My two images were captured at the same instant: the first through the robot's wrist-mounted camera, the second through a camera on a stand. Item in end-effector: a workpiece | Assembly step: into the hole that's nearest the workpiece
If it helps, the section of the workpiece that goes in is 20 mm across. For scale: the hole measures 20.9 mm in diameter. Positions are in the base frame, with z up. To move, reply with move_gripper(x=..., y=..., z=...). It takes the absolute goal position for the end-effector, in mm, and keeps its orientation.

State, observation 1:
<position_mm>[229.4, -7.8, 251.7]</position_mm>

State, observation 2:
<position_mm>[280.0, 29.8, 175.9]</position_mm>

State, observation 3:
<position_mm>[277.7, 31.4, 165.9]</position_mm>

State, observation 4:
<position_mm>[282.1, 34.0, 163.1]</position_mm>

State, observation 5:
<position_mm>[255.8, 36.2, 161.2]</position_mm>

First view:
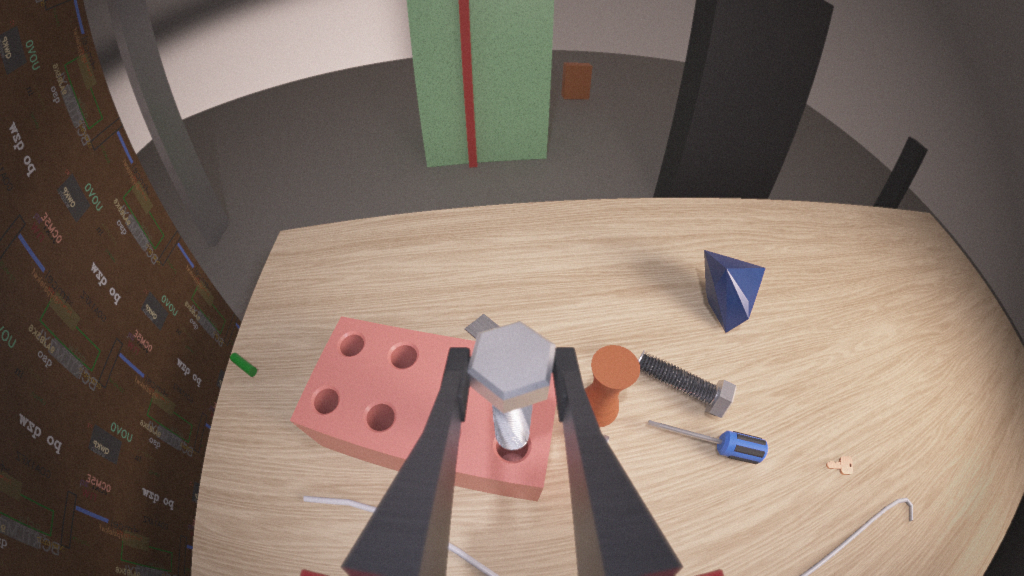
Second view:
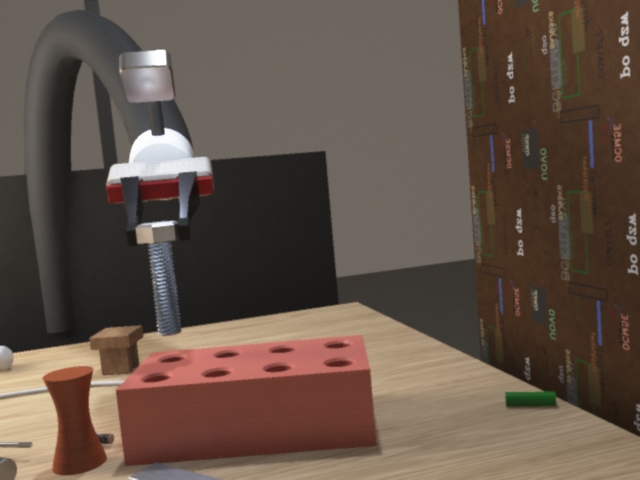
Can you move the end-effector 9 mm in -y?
move_gripper(x=255.8, y=27.2, z=161.2)
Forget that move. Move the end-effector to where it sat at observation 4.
move_gripper(x=282.1, y=34.0, z=163.1)
